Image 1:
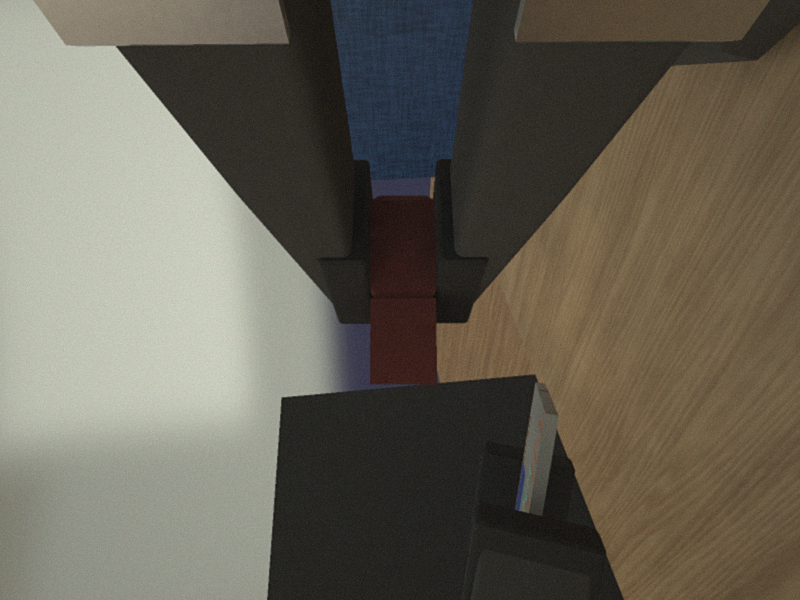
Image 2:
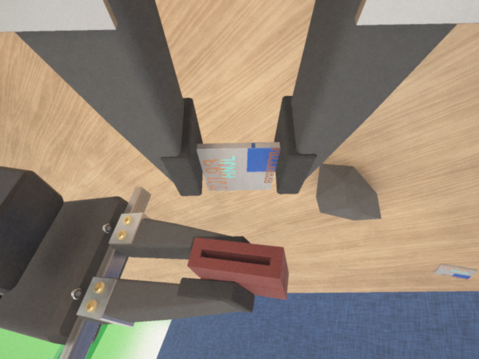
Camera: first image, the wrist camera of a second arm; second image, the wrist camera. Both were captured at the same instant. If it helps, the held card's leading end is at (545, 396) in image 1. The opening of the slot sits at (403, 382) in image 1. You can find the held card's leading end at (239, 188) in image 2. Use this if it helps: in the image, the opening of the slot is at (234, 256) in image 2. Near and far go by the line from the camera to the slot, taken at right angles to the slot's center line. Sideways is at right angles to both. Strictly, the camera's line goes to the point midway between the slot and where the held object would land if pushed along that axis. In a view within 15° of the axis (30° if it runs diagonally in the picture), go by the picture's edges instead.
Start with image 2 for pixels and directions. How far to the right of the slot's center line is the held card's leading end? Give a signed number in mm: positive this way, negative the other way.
12.0
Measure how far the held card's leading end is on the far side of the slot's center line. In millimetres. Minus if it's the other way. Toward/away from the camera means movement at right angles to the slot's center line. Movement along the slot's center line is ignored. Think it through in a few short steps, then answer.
Image 2: leading end at (239, 188), slot at (234, 256)
Image 1: leading end at (545, 396), slot at (403, 382)
Let g be the gap along the axis, d the offset away from image 2's camera, and s the offset to the right in image 2
s ≈ 12.0 mm
In image 2 it looks 20.8 mm out along the axis: 0.39 g + 0.91 d - 0.14 s = 20.8
In image 1 it looks 2.5 mm out along the axis: 1.0 g + 0.01 d - 0.01 s = 2.5
Solving: g = 2.4 mm, d = 23.7 mm
Answer: 23.7
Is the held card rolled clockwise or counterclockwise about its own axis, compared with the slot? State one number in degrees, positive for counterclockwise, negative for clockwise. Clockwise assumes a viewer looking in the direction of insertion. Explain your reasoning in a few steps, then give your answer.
Across its leading end, its midline runs from (208, 188) to (270, 187)
Matched to the slot, that would run from (209, 183) to (270, 192)
So it's rolled about 11° counterclockwise
Answer: 11
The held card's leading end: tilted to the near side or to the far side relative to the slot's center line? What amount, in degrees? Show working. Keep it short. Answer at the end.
If it were straight, the held card would be seen about 35° from end-on
It's seen about 22° from end-on
Its rear end leans 35 - 22 = 13° to the near side, so its leading end points to the far side
Answer: far side, 13°
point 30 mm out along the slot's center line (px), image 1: (404, 549)
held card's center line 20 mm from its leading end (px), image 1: (528, 499)
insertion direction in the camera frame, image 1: [0.00, -0.99, 0.15]
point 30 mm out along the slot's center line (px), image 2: (210, 217)
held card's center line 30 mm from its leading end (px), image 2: (238, 149)
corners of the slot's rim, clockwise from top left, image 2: (202, 248), (270, 256), (269, 265), (200, 256)
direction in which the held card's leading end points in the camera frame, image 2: [0.01, 0.41, 0.91]
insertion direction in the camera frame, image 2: [0.20, 0.56, 0.81]
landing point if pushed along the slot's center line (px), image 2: (240, 191)
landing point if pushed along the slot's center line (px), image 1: (545, 382)
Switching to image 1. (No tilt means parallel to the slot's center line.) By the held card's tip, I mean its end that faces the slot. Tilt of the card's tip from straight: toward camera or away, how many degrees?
Toward, 11°
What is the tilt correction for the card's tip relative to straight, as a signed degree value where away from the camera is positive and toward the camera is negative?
+11°
